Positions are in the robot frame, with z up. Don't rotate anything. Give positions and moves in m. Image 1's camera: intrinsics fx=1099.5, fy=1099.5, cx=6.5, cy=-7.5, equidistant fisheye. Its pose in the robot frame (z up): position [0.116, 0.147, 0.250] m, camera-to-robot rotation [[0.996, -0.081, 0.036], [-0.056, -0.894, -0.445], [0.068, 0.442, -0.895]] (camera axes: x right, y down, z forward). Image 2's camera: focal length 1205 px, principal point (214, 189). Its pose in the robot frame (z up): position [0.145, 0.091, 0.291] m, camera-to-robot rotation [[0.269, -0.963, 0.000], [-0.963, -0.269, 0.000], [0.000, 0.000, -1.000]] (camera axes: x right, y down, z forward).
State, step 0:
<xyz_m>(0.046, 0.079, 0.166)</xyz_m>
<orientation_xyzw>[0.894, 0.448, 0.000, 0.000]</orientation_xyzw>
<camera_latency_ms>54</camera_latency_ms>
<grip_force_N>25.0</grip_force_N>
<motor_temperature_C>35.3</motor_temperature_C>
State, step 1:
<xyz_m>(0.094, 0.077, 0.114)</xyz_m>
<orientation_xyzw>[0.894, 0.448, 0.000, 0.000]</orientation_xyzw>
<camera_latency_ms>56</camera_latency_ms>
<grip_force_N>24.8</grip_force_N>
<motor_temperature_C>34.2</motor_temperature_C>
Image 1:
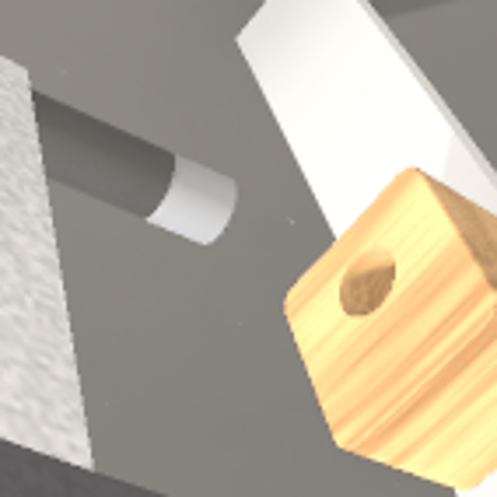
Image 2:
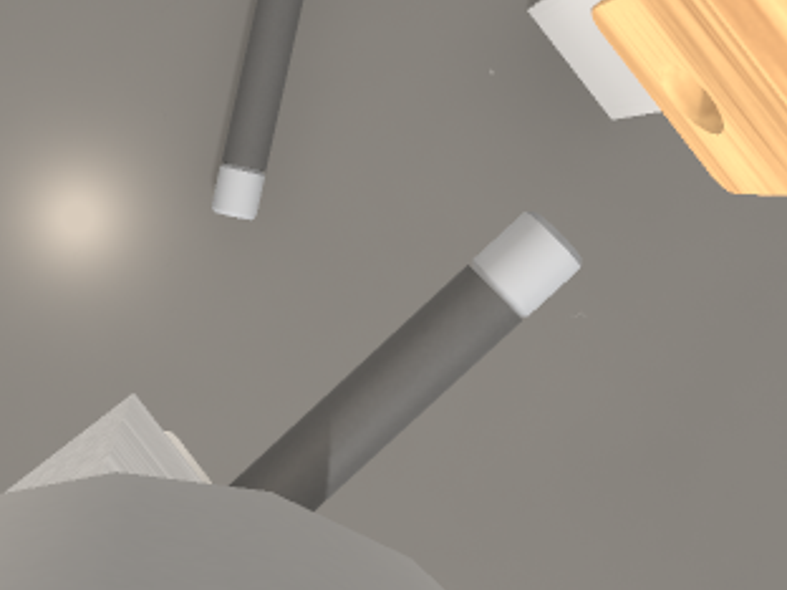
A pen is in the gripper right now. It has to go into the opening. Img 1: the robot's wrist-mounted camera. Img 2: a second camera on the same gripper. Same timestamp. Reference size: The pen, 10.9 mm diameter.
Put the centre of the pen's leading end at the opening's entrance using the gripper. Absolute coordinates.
(0.116, 0.068, 0.124)
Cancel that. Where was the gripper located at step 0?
(0.046, 0.079, 0.166)
